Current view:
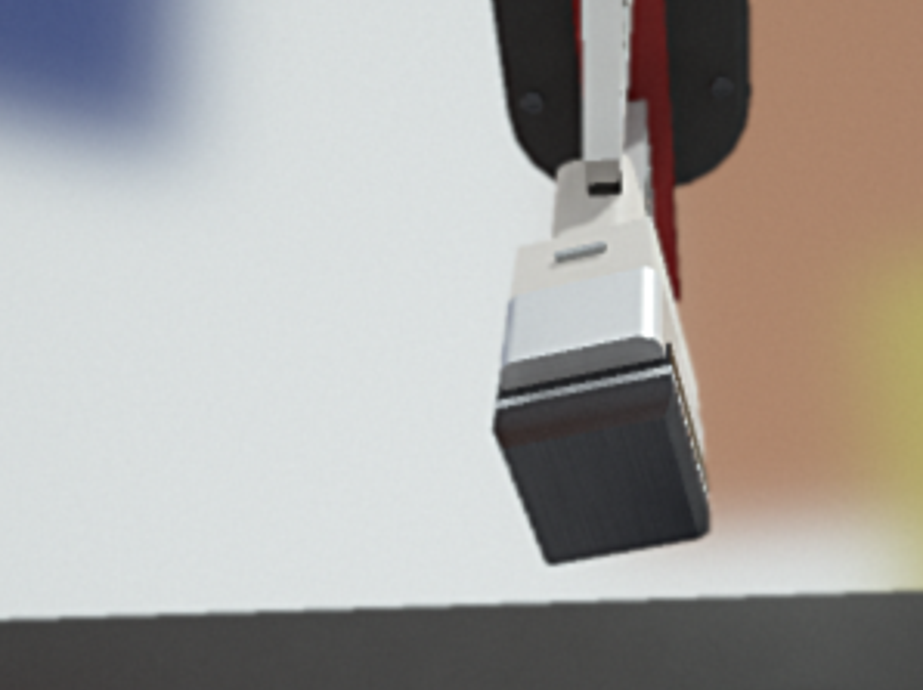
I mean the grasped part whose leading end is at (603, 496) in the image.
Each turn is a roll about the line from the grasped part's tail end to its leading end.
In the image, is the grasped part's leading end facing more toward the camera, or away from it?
Toward
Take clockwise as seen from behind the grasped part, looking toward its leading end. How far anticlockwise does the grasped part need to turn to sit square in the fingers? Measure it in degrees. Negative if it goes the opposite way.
10
